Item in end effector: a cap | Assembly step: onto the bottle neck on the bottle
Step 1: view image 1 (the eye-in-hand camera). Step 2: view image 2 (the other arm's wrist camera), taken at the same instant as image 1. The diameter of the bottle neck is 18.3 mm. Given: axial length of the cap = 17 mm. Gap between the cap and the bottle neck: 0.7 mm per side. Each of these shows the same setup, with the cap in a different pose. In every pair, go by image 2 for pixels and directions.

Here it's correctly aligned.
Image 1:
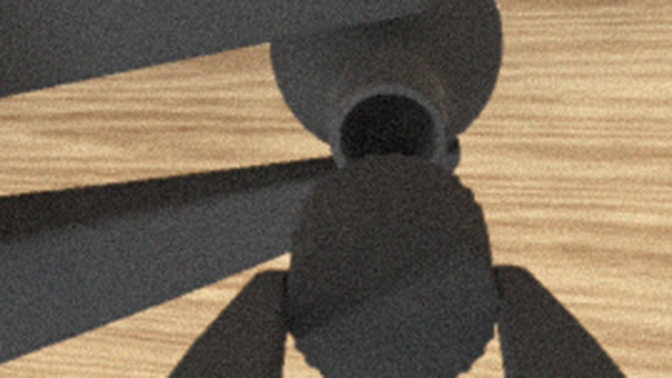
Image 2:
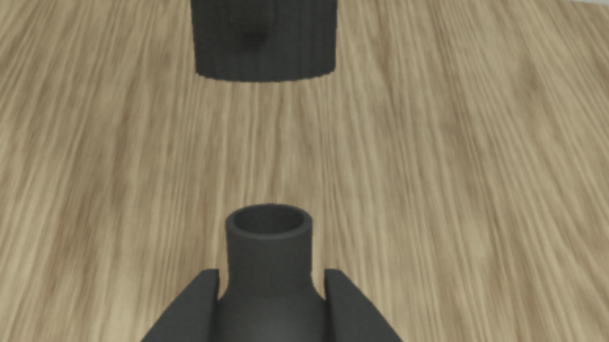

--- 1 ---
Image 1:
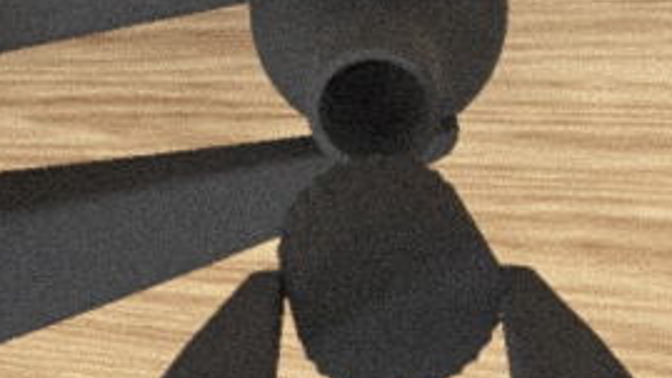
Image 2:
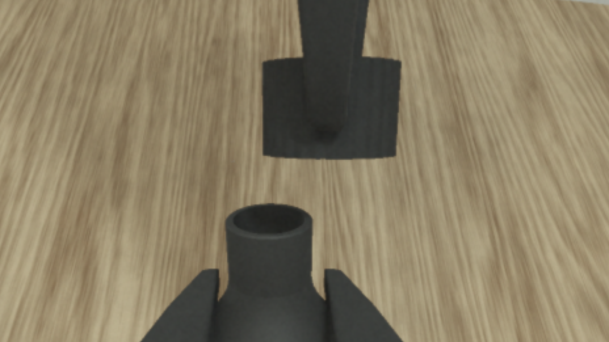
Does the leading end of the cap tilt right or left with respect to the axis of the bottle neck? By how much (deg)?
Left, 1°
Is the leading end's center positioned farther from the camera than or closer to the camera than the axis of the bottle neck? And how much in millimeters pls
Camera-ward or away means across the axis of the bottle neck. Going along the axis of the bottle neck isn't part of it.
Closer, 1.8 mm
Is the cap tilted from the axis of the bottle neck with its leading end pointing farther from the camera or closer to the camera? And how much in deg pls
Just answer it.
Closer, 14°

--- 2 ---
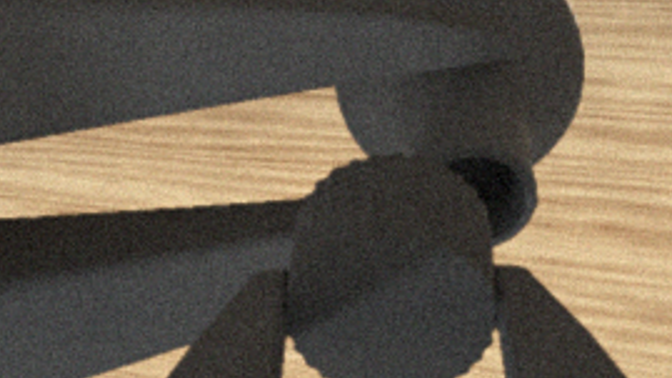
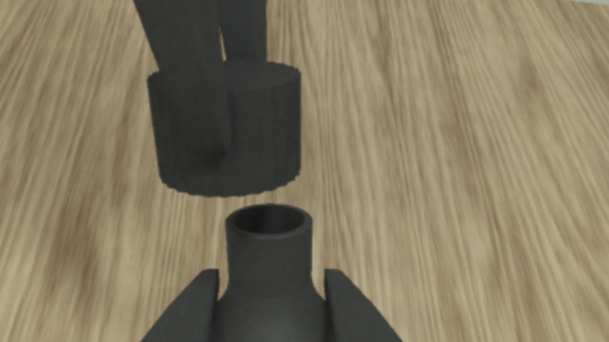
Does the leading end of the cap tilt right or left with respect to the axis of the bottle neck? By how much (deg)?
Right, 1°
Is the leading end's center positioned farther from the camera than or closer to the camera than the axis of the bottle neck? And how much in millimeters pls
Closer, 10.2 mm
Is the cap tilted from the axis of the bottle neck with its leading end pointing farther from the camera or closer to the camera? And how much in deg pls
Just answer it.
Farther, 2°

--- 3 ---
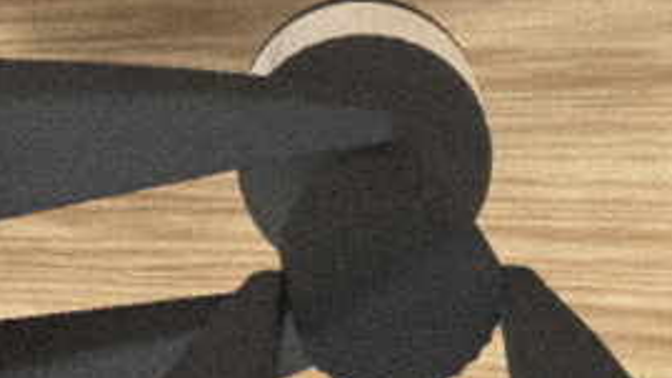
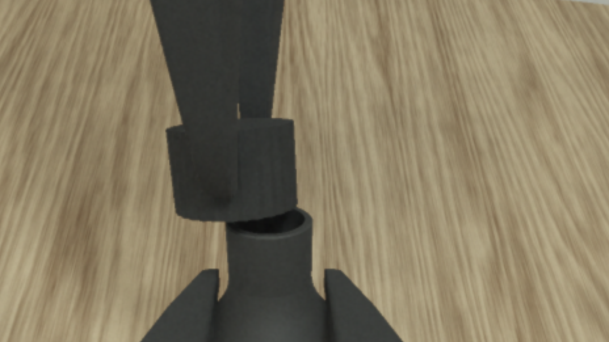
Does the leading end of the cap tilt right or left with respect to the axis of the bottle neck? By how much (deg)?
Right, 2°
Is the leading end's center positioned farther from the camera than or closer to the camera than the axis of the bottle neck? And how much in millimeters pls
Farther, 2.0 mm
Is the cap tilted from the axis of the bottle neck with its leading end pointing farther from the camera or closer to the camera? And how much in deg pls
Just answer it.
Closer, 9°
